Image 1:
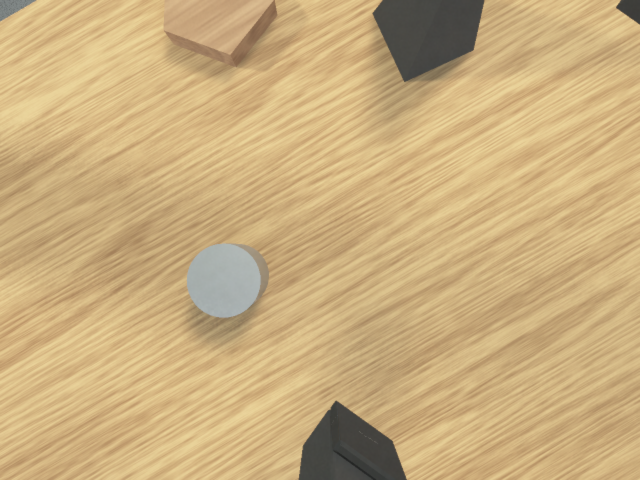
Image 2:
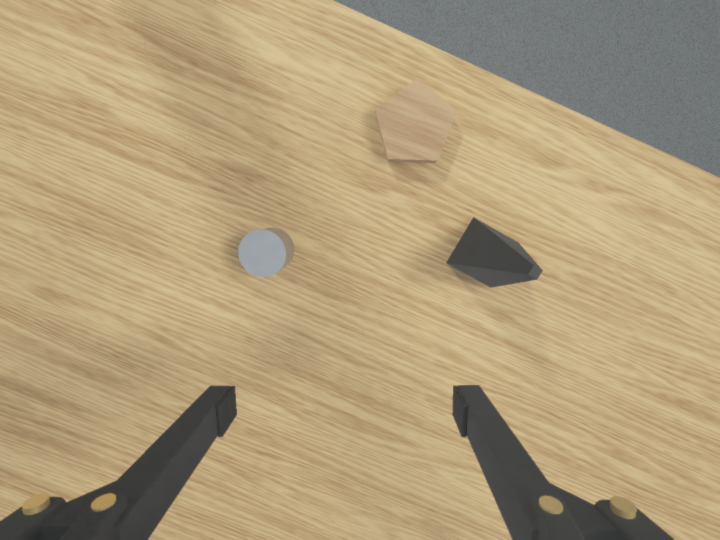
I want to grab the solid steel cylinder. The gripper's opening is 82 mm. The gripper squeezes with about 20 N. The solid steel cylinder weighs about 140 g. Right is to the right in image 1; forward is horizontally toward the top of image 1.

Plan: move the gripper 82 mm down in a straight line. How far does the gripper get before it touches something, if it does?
All the way
